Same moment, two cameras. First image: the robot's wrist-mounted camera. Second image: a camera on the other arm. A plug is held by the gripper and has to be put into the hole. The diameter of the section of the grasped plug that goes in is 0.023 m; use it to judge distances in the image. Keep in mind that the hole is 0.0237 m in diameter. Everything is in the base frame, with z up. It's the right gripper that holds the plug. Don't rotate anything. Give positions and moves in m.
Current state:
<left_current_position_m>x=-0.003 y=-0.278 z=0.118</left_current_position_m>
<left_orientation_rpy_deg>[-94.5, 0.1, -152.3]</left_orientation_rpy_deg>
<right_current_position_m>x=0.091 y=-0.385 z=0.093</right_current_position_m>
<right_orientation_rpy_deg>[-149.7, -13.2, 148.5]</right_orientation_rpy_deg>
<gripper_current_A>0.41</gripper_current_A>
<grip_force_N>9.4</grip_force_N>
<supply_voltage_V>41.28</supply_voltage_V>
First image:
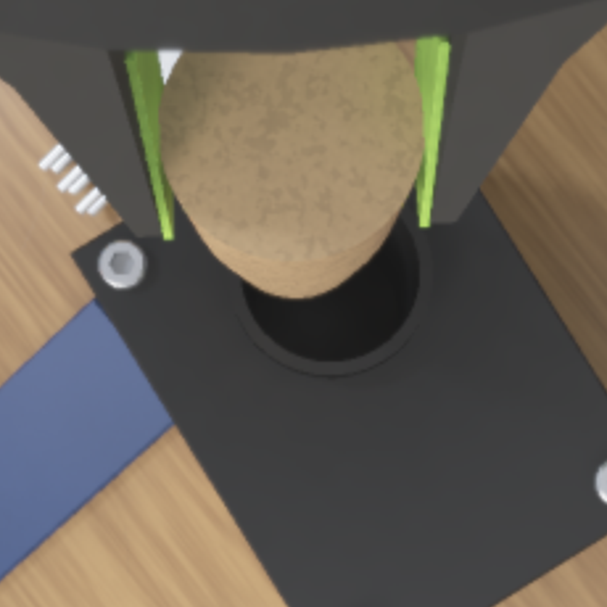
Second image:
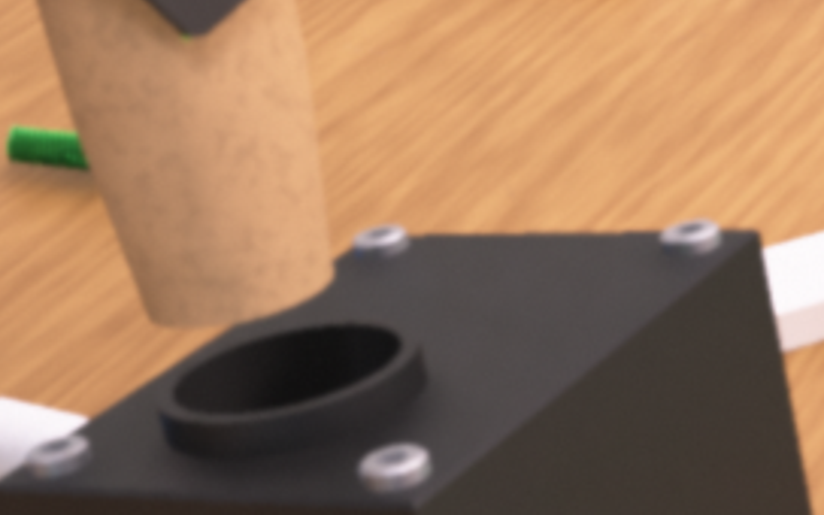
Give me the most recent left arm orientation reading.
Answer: [-94.5, 0.1, -152.3]
